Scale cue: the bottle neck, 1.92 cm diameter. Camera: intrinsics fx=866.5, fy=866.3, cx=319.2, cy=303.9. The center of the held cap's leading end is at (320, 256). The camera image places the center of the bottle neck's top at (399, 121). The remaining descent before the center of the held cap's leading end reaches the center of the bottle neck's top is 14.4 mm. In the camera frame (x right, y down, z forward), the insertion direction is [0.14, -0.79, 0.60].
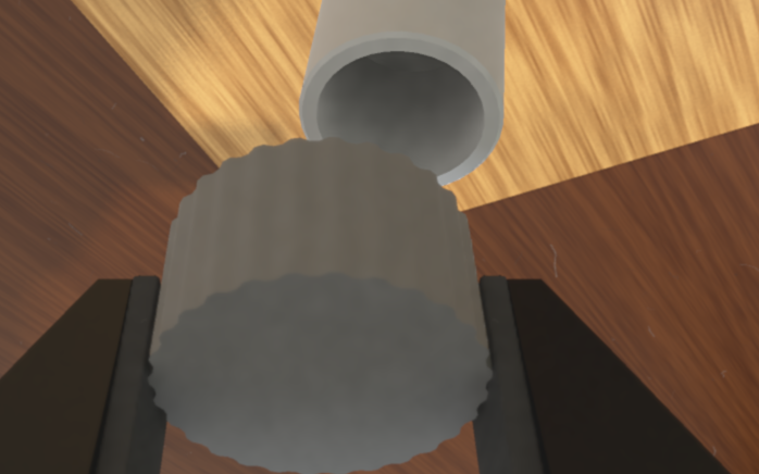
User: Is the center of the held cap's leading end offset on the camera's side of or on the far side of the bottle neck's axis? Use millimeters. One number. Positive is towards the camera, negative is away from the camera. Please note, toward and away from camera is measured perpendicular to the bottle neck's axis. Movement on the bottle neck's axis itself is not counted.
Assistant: -4
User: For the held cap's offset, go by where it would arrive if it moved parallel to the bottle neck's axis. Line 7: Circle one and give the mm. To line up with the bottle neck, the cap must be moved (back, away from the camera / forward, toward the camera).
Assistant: Forward, toward the camera, 4 mm
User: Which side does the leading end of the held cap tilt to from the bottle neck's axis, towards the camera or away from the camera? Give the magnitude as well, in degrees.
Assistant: away, 5°
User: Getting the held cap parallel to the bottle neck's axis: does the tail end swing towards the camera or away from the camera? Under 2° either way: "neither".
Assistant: away
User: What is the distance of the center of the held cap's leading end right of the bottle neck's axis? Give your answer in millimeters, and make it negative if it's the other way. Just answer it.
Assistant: -5
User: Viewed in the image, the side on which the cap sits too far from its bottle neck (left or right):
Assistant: Left
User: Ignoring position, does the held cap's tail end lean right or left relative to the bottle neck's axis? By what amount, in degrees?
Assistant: right, 7°
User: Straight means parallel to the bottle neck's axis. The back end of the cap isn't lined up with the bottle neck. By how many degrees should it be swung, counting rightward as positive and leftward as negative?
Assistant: -7°
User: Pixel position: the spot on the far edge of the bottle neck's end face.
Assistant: (386, 192)
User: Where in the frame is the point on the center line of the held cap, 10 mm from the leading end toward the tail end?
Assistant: (320, 346)
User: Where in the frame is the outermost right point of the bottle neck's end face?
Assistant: (501, 136)
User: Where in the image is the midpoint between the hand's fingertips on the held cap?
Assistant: (319, 316)
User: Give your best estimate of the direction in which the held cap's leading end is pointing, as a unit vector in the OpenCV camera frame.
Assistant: [0.00, -0.75, 0.66]
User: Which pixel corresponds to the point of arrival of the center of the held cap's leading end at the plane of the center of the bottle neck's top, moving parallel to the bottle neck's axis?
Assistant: (339, 144)
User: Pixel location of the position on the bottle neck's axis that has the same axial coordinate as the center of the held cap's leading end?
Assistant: (385, 235)
